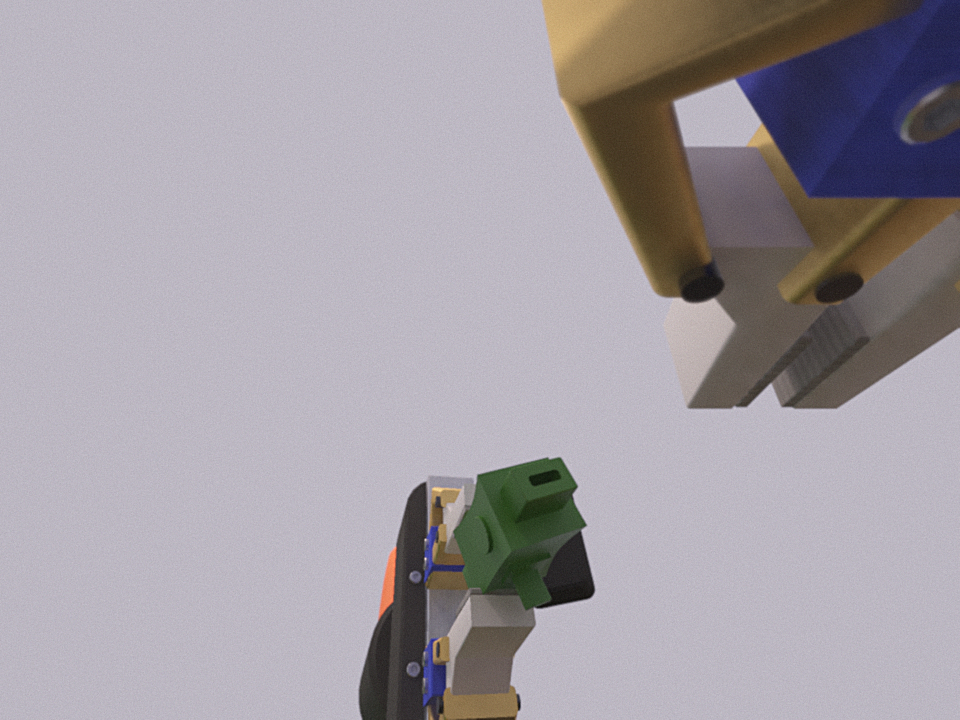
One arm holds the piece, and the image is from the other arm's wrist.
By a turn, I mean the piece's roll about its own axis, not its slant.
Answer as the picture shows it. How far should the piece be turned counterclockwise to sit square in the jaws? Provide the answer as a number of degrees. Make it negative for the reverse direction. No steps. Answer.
-19

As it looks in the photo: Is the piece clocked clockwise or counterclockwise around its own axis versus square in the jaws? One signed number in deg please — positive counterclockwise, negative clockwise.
+19
